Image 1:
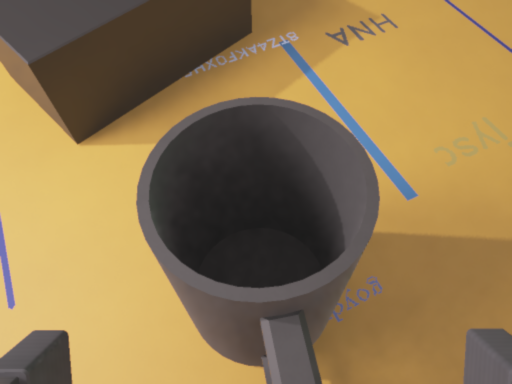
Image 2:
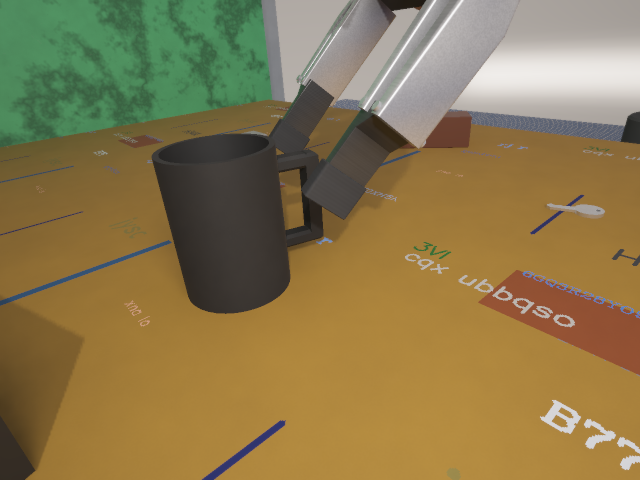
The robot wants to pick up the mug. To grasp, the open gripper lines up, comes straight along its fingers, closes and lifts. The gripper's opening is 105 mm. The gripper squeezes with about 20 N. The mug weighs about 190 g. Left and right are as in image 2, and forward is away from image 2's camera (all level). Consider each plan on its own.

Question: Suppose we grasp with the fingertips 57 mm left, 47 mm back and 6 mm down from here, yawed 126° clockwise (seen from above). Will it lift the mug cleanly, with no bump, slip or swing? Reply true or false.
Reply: false

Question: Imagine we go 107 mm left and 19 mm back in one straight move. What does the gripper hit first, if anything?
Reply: Nothing

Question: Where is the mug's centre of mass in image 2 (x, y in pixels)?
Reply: [239, 225]

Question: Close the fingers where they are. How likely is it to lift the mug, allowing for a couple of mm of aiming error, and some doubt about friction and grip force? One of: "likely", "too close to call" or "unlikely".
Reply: likely

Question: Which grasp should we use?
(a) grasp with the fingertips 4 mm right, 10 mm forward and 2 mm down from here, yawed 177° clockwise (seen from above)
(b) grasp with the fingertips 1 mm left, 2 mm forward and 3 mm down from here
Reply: (b)

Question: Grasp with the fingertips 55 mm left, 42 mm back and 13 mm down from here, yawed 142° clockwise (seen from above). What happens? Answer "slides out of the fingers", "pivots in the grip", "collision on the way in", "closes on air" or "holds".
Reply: slides out of the fingers

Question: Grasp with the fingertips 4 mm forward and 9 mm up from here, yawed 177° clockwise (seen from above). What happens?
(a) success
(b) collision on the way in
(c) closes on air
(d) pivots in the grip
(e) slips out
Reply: e

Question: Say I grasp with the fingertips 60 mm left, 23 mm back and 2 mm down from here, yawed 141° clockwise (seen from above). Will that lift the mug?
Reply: Yes

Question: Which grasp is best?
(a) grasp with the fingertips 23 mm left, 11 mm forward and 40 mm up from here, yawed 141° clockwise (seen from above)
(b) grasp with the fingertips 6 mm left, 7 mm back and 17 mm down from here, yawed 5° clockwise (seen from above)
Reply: (b)

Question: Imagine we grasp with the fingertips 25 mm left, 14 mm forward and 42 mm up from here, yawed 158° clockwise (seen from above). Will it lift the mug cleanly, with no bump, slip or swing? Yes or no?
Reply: No

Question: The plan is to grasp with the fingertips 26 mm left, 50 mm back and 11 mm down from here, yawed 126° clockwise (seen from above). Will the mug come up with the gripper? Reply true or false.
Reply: false

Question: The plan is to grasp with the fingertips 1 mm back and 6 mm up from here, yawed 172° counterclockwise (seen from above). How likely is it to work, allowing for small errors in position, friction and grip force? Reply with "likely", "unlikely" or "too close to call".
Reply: too close to call

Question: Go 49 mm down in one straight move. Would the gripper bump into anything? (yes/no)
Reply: no
